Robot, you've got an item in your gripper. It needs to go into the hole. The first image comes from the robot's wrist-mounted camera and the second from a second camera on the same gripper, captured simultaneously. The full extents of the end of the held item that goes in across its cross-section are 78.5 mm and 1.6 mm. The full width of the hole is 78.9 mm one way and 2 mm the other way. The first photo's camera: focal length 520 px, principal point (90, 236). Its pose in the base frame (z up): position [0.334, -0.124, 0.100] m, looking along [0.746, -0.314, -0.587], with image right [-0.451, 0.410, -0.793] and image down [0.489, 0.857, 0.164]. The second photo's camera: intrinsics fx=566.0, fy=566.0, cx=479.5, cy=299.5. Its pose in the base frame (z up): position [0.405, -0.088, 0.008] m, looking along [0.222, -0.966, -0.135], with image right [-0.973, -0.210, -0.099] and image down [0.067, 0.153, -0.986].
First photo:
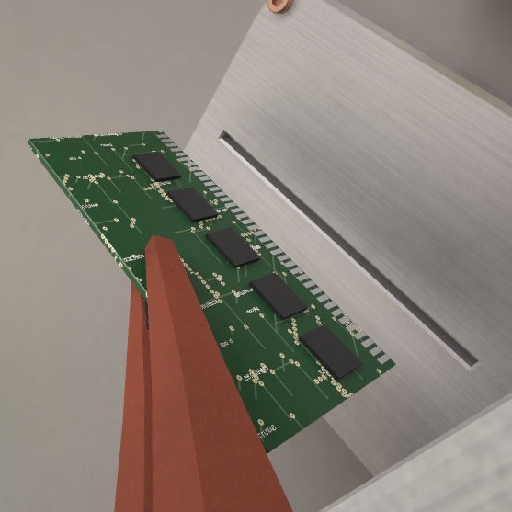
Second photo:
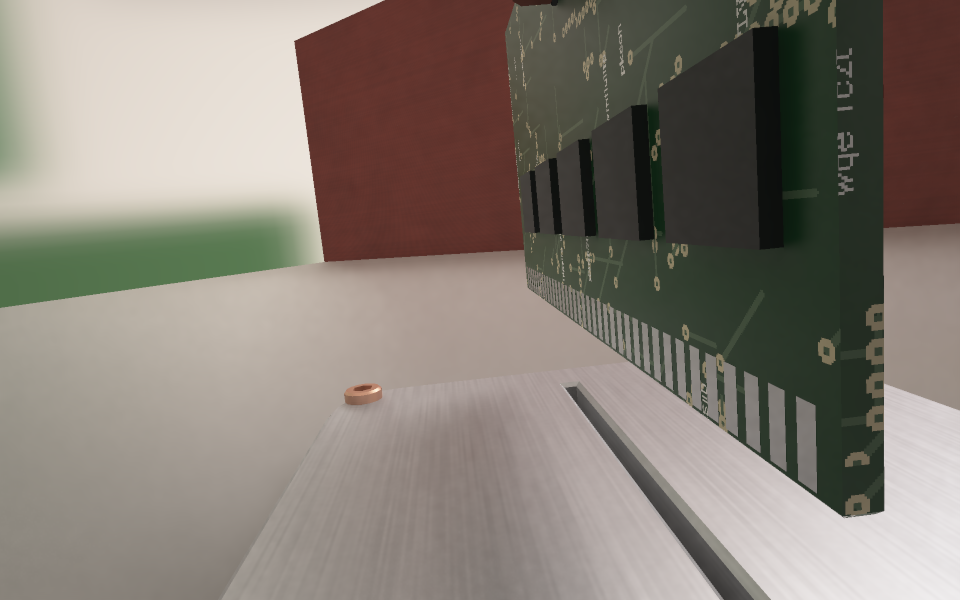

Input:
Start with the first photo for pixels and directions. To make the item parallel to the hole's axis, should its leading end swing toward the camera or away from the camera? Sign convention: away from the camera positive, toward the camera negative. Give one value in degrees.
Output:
0.0
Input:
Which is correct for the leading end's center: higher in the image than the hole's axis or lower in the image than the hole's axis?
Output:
Higher
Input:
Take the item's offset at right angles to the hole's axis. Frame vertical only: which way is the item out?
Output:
Toward the top
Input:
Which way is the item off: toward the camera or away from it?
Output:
Away from the camera, 7.4 mm.
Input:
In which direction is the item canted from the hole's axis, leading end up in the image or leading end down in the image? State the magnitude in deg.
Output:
0.0°
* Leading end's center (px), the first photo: (258, 230)
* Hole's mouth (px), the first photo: (327, 232)
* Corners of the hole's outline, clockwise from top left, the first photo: (227, 135), (471, 357), (463, 362), (223, 141)
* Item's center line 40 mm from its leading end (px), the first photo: (132, 263)
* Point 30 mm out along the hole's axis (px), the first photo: (252, 255)
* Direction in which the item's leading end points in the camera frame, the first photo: [0.79, -0.16, 0.59]
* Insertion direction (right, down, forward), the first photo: [0.79, -0.16, 0.59]
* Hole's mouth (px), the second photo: (661, 496)
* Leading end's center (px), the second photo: (590, 328)
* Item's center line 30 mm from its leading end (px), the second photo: (567, 29)
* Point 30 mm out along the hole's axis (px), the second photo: (642, 178)
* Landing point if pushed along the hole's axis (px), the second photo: (600, 466)
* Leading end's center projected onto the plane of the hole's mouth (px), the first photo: (295, 221)
